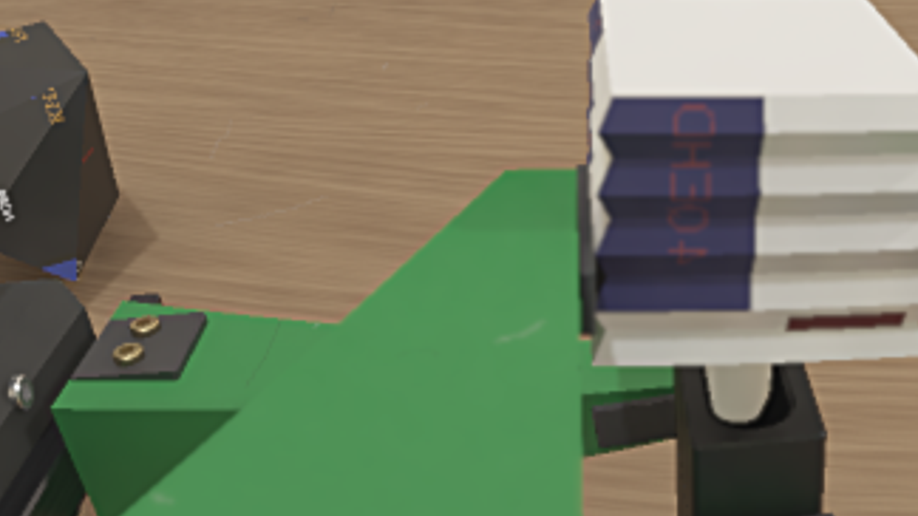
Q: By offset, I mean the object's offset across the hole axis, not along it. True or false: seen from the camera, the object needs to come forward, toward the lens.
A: False
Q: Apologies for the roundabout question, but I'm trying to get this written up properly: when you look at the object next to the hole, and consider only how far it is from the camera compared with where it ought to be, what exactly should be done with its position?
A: Move it farther from the camera
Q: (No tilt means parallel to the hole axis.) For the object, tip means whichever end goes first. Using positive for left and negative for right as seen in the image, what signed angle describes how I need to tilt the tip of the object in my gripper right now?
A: -4°
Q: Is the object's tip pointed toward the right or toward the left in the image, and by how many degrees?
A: Toward the left, 4°
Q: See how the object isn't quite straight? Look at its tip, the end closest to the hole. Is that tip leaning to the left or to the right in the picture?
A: Left
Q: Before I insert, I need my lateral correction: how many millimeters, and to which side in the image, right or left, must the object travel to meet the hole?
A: 1.4 mm, right
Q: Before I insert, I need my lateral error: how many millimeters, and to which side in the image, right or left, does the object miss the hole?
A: 1.4 mm, left
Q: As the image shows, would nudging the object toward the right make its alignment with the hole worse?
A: No
